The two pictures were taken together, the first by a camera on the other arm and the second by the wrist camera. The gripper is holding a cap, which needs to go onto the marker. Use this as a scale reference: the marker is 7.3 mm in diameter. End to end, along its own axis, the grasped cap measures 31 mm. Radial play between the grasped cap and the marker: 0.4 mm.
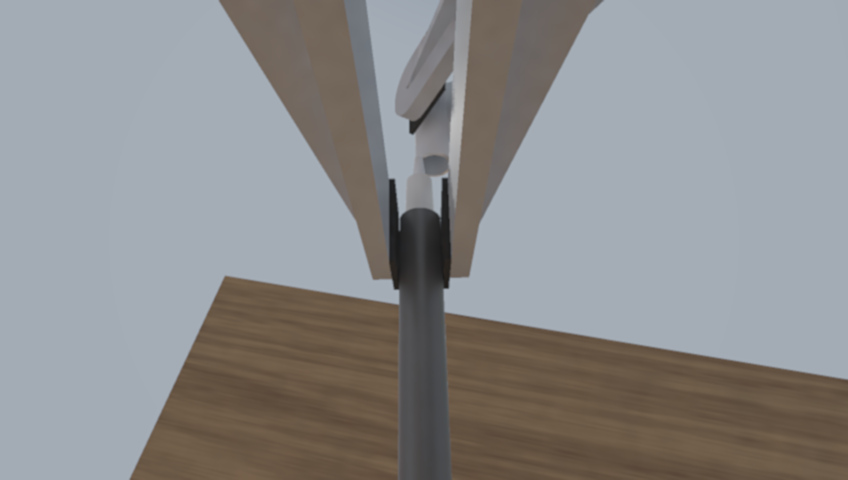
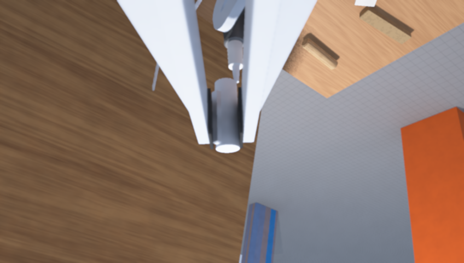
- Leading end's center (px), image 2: [225, 83]
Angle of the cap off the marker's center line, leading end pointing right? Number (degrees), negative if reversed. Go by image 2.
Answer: 0
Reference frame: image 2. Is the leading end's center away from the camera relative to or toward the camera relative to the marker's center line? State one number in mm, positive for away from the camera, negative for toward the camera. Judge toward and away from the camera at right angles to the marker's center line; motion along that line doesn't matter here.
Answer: 0.5
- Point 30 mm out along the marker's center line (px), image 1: [417, 83]
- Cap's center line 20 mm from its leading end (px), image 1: [432, 113]
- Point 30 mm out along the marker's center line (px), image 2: [239, 144]
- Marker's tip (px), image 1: [418, 159]
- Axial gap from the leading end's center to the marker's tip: 0.2 mm
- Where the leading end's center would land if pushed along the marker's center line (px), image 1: [434, 165]
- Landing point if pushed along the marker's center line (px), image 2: [225, 82]
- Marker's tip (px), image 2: [236, 81]
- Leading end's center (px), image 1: [434, 165]
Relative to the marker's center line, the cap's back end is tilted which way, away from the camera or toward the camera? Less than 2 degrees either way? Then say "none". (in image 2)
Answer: none
